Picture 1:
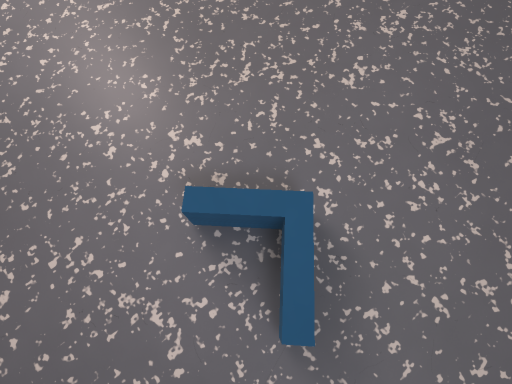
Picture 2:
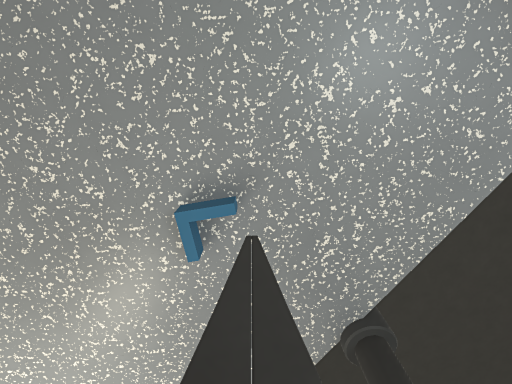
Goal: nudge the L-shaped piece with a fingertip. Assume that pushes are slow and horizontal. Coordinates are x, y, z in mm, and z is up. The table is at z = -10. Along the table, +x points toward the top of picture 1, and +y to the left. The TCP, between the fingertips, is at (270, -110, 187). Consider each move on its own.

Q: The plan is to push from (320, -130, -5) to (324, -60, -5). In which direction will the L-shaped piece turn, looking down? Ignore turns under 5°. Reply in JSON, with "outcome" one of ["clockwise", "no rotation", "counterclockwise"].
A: {"outcome": "clockwise"}

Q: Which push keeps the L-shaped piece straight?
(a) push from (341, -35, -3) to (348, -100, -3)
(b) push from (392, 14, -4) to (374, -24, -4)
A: (b)

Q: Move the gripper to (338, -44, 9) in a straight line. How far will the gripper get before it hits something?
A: All the way
